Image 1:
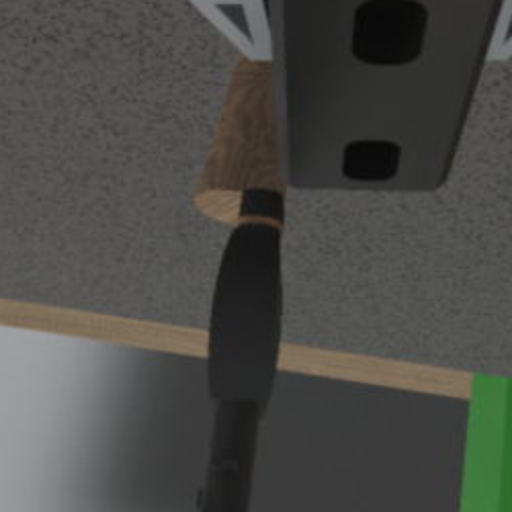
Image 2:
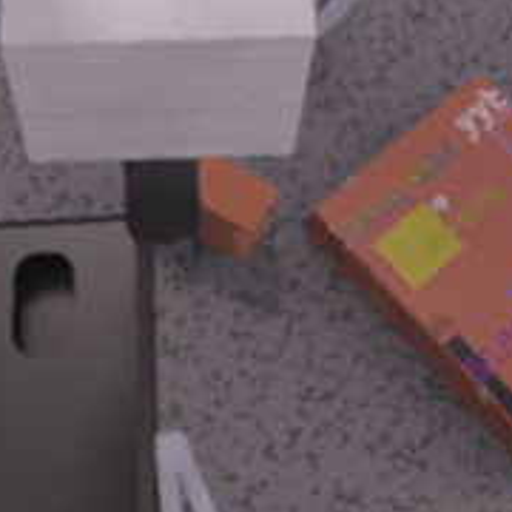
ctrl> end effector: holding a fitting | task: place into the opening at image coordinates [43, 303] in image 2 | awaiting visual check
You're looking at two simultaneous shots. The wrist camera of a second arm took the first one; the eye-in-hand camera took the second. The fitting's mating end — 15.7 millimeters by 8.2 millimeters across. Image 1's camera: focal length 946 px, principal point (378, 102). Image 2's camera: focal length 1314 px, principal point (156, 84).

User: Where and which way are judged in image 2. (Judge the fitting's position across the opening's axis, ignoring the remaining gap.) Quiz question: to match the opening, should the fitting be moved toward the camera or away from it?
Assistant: Toward it
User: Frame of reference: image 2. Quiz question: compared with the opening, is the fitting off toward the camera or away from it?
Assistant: Away from it
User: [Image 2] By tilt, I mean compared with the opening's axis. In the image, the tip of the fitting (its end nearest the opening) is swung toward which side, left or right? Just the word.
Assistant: left
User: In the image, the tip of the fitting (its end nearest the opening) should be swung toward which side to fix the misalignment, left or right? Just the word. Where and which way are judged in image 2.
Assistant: right
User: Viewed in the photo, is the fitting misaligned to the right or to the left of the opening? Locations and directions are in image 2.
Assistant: Right
